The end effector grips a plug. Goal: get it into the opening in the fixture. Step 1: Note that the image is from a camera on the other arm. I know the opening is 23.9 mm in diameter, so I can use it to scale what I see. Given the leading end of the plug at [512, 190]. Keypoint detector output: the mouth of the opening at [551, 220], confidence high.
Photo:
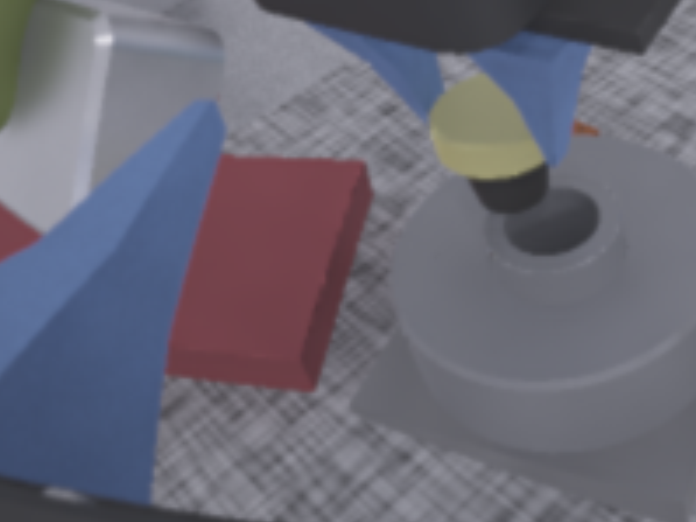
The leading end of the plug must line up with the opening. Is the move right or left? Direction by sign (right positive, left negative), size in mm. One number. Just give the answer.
7.6

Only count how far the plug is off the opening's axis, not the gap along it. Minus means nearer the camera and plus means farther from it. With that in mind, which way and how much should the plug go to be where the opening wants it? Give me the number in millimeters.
-12.4 mm

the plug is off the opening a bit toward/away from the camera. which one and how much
away, 12.4 mm

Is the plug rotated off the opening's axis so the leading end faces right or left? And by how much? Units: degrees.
Left, 1°

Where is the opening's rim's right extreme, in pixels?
[599, 208]

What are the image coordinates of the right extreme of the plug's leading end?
[547, 182]

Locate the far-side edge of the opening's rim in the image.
[543, 188]

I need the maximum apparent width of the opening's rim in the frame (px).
97 px

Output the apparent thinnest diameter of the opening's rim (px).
67 px

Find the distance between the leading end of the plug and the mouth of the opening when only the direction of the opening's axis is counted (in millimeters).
1.4 mm

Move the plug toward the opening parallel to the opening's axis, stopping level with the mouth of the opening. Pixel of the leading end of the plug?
[514, 194]
